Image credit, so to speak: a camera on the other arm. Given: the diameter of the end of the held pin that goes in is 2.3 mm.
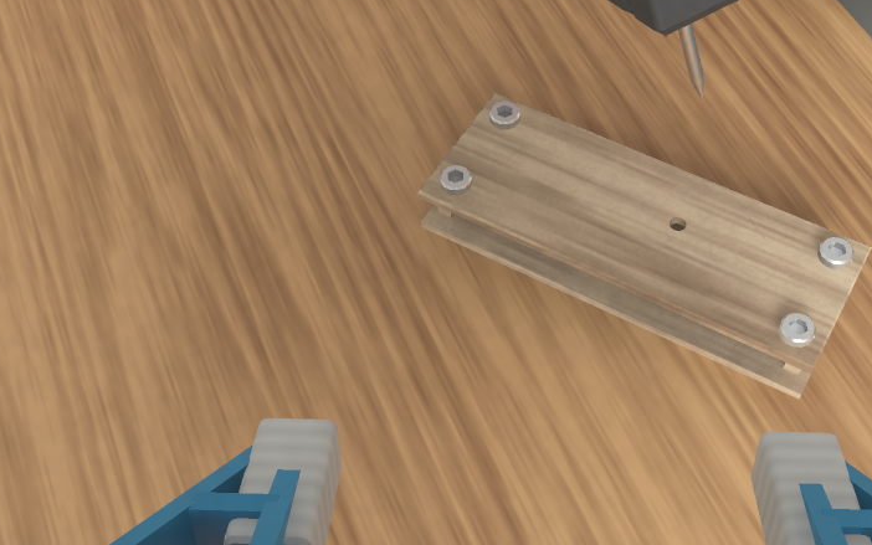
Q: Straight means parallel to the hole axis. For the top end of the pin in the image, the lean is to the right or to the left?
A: left
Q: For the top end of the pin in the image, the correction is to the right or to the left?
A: right
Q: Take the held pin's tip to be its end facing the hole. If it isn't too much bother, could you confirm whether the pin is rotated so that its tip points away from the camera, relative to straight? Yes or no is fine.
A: No
